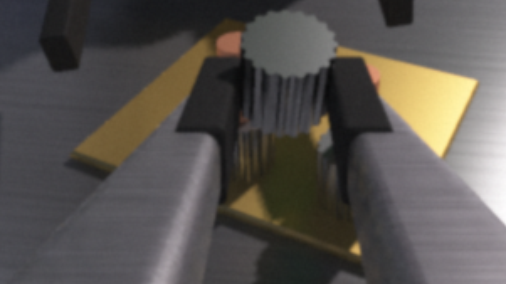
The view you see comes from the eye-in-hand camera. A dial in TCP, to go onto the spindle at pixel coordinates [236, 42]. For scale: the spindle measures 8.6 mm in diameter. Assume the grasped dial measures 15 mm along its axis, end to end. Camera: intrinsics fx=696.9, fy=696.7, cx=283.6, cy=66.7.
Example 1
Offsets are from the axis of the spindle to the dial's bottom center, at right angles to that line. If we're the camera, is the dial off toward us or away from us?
toward us
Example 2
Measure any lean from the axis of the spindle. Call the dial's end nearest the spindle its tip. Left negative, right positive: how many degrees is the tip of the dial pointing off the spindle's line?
-3°
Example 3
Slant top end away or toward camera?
away
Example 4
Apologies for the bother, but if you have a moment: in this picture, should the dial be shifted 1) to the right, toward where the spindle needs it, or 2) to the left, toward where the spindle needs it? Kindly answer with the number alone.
2
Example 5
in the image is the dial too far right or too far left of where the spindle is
too far right
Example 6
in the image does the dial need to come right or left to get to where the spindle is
left
